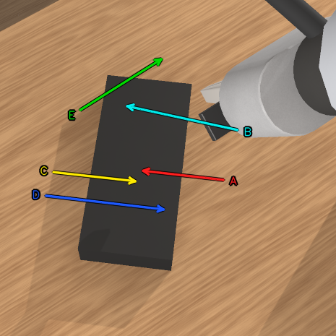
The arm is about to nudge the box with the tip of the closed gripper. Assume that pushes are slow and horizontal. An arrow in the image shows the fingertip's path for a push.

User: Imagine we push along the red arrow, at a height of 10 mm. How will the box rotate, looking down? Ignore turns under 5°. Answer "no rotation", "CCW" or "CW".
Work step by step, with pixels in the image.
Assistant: The push goes from (223, 179) to (143, 170).
In the image, it goes mostly left.
The center of mass is at (137, 169).
The push's line passes through the center of mass.
Pushing left, through the center of mass, slides it with almost no turn.
Answer: no rotation
